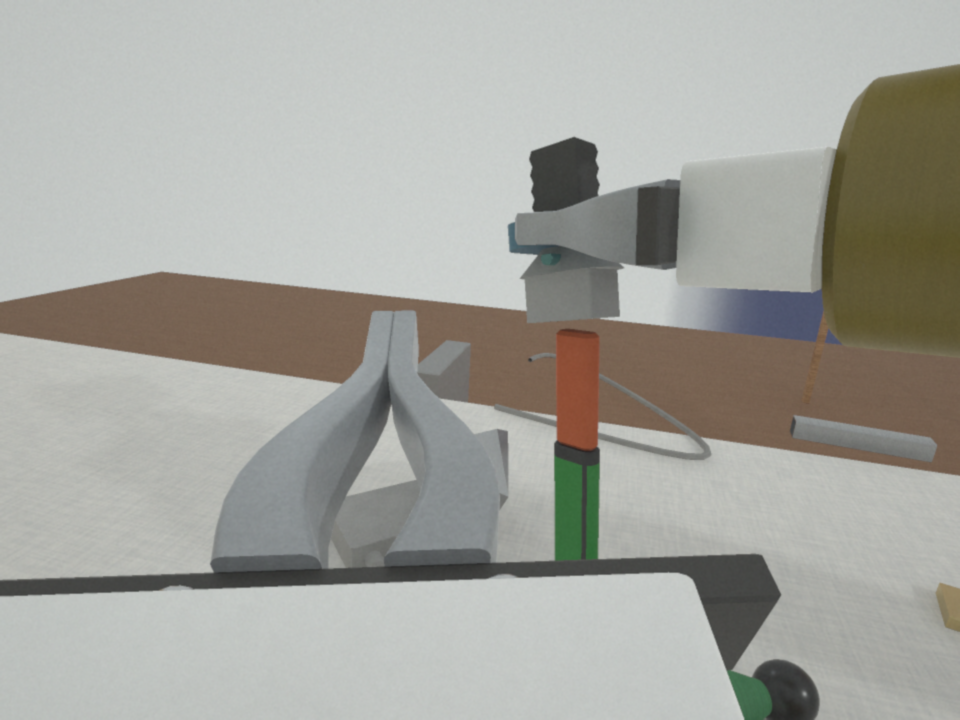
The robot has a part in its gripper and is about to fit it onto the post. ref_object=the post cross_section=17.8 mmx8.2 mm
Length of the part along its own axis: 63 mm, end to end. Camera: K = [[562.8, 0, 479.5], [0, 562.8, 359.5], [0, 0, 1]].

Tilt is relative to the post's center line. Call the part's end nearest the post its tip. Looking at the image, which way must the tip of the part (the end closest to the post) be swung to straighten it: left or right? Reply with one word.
left
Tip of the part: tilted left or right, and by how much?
Right by 4°
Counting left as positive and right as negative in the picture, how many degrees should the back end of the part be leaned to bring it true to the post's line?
-4°
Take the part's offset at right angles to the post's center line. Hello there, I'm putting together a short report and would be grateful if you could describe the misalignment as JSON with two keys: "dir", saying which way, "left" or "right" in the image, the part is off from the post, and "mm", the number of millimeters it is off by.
{"dir": "left", "mm": 1.7}
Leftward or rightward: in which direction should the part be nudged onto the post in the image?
Rightward
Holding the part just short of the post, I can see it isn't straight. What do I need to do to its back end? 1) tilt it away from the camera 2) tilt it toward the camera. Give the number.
2
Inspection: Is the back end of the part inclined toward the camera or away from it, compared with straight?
The back end is inclined 10° away from the camera.
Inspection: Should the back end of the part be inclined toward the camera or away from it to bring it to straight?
The back end should be inclined 10° toward the camera.
